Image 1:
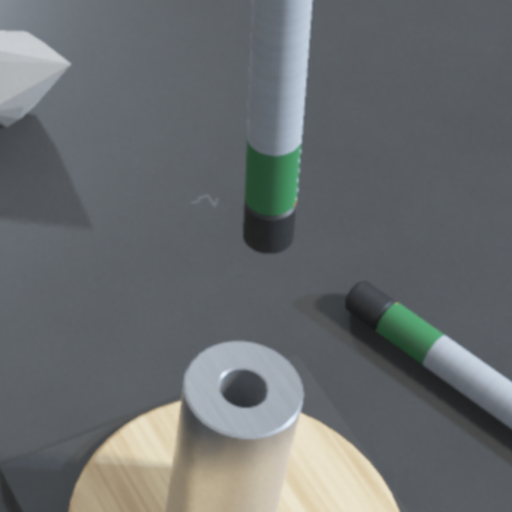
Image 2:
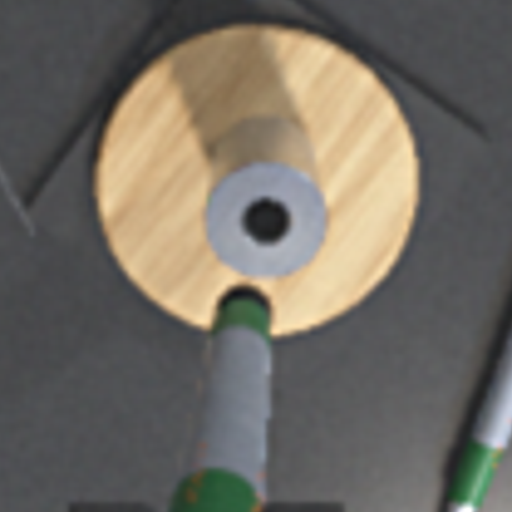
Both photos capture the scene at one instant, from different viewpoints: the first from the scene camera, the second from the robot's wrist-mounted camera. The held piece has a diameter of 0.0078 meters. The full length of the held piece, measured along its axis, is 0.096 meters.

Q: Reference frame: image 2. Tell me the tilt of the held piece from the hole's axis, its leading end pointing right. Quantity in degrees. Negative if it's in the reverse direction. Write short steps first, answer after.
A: Leading end at (244, 309)
50 mm back along its center line: (225, 443)
If it were straight, that would be at (238, 479)
The difference has a component of 13.7 px left
At about 10.33 px/mm, that's 13.7 / 10.33 = 1.3 mm
Its rear end leans asin(1.3 / 50) = 1° that way, so its leading end points right
Answer: 1
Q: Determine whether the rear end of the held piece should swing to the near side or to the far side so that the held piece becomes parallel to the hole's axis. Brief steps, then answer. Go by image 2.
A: If it were straight, the held piece would be seen about 20° from end-on
It's seen about 16° from end-on
Its rear end leans 20 - 16 = 4° to the near side, so its leading end points to the far side
Answer: far side
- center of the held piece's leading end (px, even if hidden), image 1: (268, 239)
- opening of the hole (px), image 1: (243, 387)
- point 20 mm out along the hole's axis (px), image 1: (257, 315)
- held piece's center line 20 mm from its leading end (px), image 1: (273, 146)
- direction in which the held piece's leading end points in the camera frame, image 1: [0.05, 0.69, 0.72]
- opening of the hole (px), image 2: (266, 221)
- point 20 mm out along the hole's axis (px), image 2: (267, 257)
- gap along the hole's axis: 42.3 mm
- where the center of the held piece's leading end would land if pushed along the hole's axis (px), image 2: (246, 224)
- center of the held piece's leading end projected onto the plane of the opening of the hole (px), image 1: (237, 401)
